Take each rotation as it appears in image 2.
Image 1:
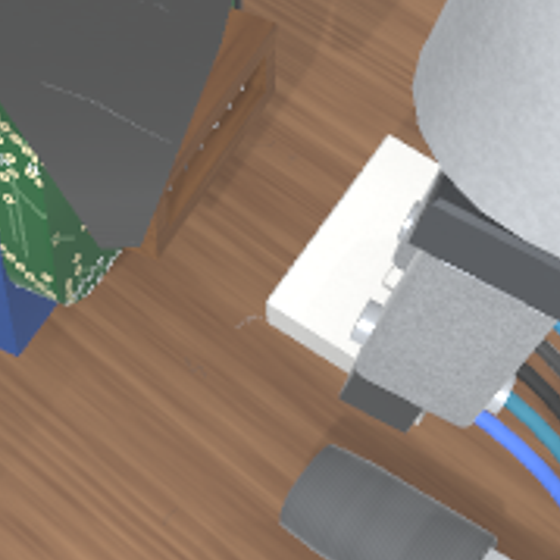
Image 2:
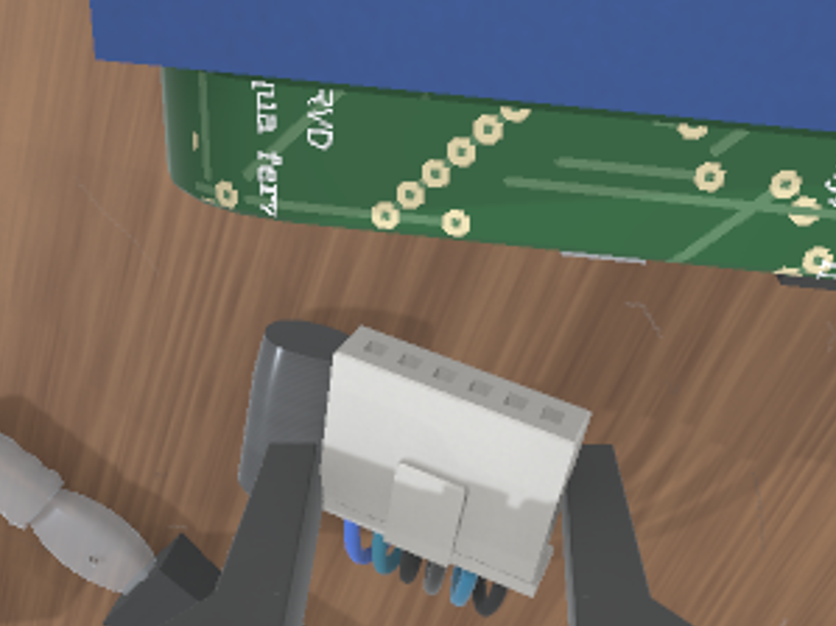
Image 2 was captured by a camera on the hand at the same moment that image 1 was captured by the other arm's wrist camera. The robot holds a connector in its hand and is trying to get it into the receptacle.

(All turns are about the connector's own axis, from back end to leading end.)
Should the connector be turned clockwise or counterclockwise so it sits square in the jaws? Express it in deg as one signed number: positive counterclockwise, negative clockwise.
19.9
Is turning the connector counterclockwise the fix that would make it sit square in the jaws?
Yes
